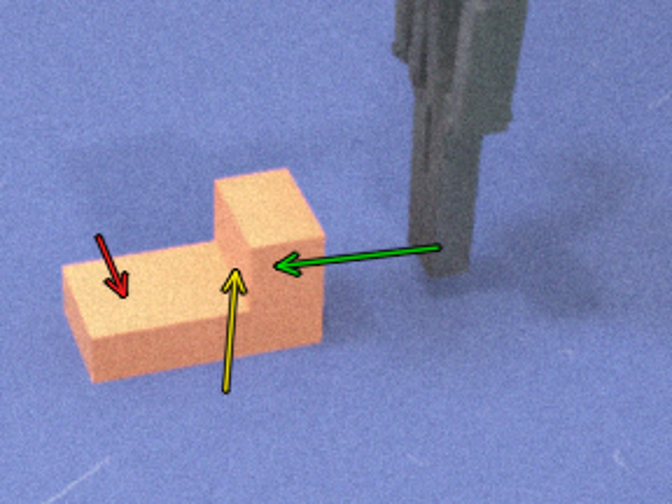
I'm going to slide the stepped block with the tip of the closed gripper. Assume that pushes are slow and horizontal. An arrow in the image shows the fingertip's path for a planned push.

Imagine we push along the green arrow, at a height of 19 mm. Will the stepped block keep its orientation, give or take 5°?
Yes.
